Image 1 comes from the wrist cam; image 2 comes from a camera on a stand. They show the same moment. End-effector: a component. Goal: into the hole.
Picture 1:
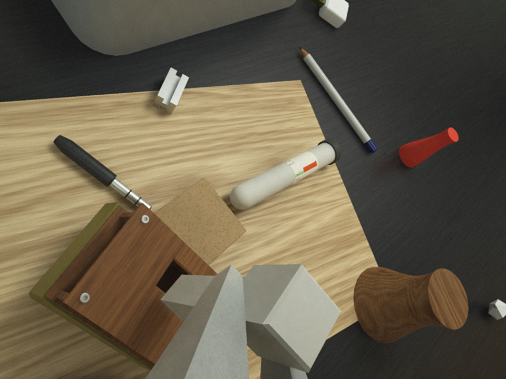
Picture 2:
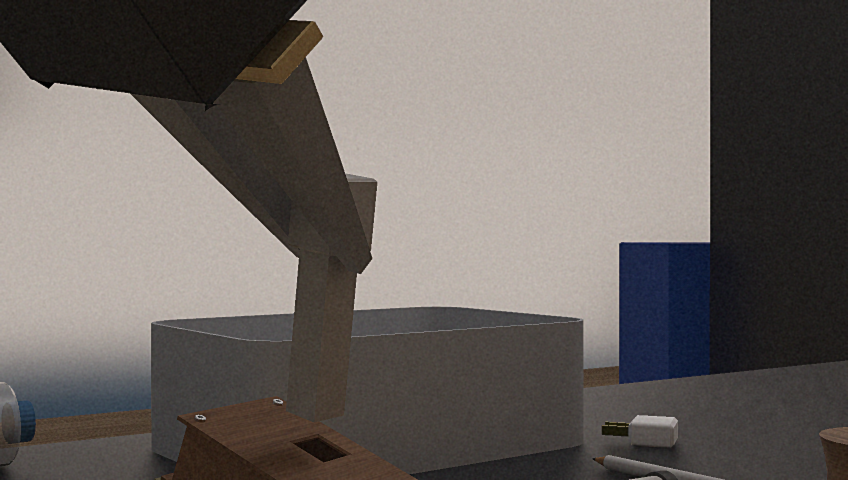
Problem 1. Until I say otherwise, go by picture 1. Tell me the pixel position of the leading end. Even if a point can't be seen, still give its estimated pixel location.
(181,297)
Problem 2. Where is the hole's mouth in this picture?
(175,281)
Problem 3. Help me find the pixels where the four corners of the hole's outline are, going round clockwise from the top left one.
(174,259), (193,276), (177,302), (156,285)
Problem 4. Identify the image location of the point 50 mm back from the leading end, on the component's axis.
(240,306)
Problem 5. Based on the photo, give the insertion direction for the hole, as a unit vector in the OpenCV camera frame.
[-0.71, 0.08, 0.70]
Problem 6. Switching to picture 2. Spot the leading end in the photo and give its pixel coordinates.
(314,413)
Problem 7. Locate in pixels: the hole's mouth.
(320,447)
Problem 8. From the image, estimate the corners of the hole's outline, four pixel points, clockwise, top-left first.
(292,441), (318,435), (348,453), (323,461)
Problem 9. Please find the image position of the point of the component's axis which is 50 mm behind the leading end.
(327,274)
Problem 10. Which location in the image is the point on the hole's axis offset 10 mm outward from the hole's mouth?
(328,422)
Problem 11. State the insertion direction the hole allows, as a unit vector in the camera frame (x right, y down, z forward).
[-0.29, 0.94, 0.19]
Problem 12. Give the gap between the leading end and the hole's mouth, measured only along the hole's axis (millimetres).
14 mm
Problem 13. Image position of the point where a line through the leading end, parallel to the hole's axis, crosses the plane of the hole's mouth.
(303,449)
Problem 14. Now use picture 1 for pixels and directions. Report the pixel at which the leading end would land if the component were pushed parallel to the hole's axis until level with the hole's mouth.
(164,293)
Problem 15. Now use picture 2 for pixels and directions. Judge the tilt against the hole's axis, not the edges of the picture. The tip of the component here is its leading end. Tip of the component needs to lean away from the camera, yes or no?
Yes
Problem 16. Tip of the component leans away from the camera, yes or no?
No
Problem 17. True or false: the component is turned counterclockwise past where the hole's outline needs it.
False
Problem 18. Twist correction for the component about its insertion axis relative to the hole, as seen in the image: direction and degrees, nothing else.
counterclockwise 7°
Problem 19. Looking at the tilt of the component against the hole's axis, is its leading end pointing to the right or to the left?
right
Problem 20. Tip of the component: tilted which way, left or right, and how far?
11° to the right
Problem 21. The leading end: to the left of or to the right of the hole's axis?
left
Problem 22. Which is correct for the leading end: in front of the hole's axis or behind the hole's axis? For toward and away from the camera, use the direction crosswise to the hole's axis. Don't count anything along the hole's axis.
in front
